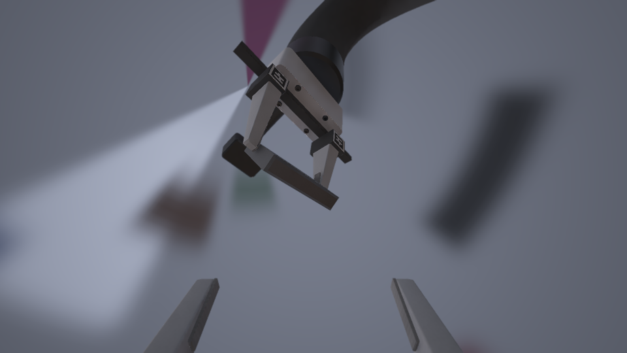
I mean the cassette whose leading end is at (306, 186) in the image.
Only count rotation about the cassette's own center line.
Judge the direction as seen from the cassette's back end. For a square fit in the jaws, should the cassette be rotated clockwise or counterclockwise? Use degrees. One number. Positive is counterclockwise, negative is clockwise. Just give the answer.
6
